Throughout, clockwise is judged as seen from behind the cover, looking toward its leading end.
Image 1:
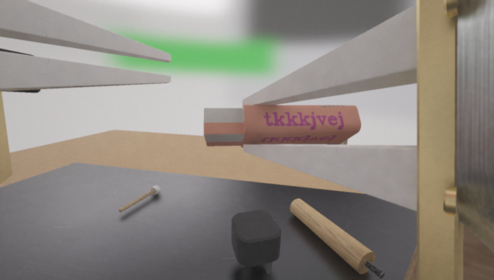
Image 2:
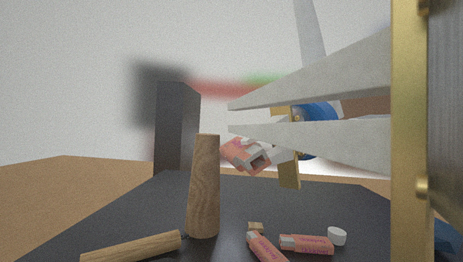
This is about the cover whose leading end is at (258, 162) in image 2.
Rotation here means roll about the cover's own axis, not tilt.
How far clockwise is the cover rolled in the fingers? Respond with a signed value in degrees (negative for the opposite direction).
20.8
